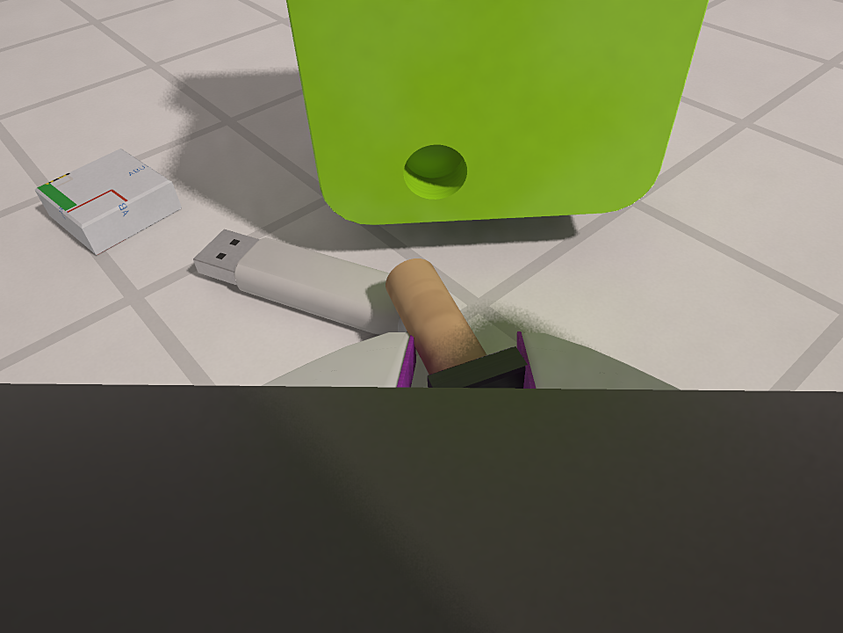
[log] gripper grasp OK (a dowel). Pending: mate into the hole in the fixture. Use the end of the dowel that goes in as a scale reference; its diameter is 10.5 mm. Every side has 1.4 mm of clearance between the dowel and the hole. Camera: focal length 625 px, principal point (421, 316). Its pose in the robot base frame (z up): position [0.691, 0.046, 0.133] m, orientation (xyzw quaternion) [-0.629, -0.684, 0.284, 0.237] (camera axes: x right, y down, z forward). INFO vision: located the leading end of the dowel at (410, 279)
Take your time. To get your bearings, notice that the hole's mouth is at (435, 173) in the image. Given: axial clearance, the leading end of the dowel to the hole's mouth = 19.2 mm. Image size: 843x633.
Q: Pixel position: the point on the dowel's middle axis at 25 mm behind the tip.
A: (460, 369)

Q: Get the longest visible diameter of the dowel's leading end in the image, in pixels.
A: 52 px

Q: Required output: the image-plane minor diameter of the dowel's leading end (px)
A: 37 px

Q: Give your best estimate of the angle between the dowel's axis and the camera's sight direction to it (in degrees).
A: 45 degrees

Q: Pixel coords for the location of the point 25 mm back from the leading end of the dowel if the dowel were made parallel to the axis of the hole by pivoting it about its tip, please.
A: (414, 378)

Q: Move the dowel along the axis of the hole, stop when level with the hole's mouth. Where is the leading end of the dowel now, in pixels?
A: (408, 220)

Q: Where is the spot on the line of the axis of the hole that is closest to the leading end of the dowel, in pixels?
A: (441, 231)

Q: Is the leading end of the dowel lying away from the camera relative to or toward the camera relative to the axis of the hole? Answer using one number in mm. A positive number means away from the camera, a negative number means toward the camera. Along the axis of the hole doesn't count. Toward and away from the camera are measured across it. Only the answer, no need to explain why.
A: 12

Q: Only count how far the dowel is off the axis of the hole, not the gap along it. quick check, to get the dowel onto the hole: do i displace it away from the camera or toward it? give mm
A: toward the camera, 12 mm

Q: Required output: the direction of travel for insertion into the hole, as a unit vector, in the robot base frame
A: [-0.99, -0.13, 0.00]

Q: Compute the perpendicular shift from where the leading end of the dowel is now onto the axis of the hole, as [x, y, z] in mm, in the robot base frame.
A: [-0.8, 6.2, 11.8]

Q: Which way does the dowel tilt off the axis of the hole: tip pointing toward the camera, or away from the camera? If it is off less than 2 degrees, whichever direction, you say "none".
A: none

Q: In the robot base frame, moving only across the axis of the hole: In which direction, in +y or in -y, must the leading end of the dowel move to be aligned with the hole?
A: +y

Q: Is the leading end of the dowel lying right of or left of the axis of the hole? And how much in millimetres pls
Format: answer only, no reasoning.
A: Left, 6 mm

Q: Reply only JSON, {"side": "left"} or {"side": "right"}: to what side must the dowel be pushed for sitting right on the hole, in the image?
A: {"side": "right"}

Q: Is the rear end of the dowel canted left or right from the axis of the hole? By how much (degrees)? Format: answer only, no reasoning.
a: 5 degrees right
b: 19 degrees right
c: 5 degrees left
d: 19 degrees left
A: b
